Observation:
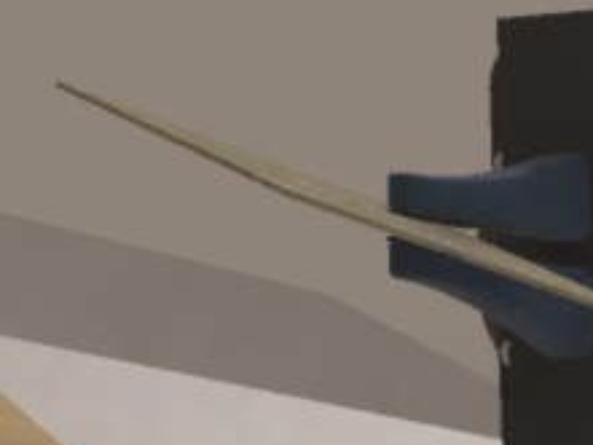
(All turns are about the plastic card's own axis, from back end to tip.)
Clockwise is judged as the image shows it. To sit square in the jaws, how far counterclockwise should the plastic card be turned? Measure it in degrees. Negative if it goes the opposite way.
+21.1

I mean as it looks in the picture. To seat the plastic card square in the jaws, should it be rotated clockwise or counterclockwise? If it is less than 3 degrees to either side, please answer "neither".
Counterclockwise

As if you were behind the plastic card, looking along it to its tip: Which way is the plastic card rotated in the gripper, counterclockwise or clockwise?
Counterclockwise

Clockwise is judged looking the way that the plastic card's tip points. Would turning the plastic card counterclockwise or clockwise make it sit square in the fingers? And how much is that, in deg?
Clockwise, 21.1 degrees
